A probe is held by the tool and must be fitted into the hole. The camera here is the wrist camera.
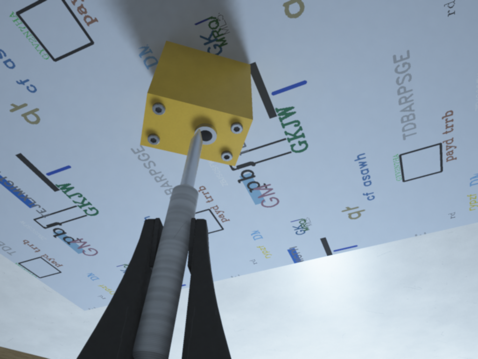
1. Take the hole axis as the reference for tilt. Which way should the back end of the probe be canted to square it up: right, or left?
It should be canted right.
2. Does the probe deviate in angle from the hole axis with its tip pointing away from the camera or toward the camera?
Toward
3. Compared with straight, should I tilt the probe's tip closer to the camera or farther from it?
Farther from the camera.
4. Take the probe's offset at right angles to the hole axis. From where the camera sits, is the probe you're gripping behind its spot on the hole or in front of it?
In front
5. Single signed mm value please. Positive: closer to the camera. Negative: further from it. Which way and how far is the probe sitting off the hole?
7
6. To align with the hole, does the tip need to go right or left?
Right
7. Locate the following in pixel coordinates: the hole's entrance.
(205, 135)
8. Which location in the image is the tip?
(199, 129)
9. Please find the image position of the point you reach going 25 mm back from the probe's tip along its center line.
(189, 176)
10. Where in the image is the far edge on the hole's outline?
(204, 141)
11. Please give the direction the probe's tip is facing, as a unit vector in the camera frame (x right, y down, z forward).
[0.07, -0.75, 0.66]
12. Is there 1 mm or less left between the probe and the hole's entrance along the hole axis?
No
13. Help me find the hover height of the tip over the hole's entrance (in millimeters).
6
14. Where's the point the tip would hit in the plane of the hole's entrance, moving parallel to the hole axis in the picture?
(200, 120)
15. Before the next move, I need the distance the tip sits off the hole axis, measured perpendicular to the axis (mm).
8
